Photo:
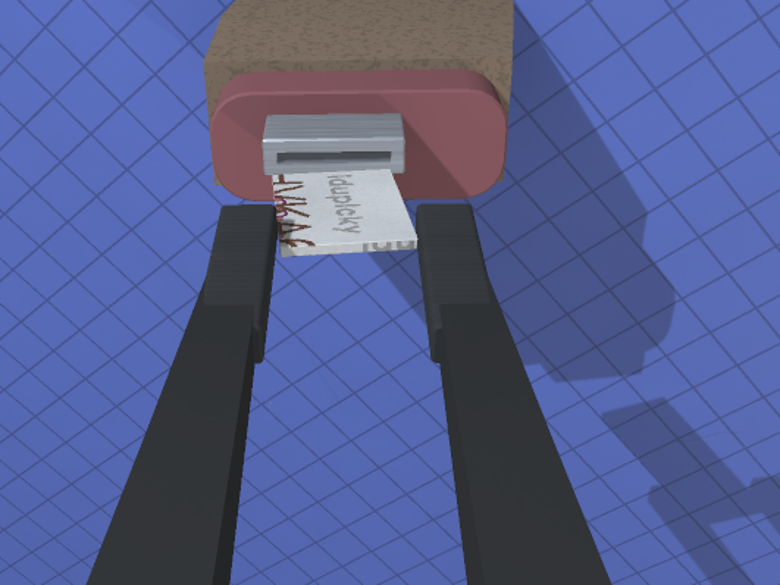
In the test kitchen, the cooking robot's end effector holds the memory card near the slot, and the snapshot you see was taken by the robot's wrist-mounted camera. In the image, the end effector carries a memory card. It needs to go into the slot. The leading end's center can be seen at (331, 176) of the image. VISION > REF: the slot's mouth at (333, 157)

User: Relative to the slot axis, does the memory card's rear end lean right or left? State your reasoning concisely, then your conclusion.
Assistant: Leading end at (331, 176)
30 mm back along its center line: (348, 243)
If it were straight, that would be at (329, 251)
The difference has a component of 18.6 px right
At about 5.7 px/mm, that's 18.6 / 5.7 = 3.3 mm
Its rear end leans asin(3.3 / 30) = 6° that way, so its leading end points left
So: Right

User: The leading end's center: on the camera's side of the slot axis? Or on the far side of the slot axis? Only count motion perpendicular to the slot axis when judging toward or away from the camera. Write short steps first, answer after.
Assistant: Leading end at (331, 176), slot at (333, 157)
Gap along the axis ≈ 11.2 mm
Pushed straight in, it lands at (332, 153)
Its miss has a component of 4.1 px towards the camera
Scale that way ≈ 4.25 px/mm
Offset = 4.1 / 4.25 = 1.0 mm
So: Camera's side

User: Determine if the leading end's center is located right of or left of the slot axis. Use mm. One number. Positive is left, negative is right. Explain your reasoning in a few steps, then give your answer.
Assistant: Leading end at (331, 176), slot at (333, 157)
Gap along the axis ≈ 11.2 mm
Pushed straight in, it lands at (332, 153)
Its miss has a component of 2.0 px left
Scale that way ≈ 4.67 px/mm
Offset = 2.0 / 4.67 = 0.4 mm
So: 0.4

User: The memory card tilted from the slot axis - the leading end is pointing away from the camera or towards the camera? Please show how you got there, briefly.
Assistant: Leading end at (331, 176)
30 mm back along its center line: (348, 243)
If it were straight, that would be at (329, 251)
The difference has a component of 8.3 px towards the camera
At about 4.92 px/mm, that's 8.3 / 4.92 = 1.7 mm
Its rear end leans asin(1.7 / 30) = 3° that way, so its leading end points away from the camera
So: Away

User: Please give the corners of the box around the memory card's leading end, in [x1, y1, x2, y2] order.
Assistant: [272, 168, 389, 184]

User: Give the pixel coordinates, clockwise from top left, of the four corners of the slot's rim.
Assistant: (276, 152), (391, 151), (391, 162), (277, 163)

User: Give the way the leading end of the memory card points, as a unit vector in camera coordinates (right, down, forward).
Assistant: [-0.11, -0.44, 0.89]
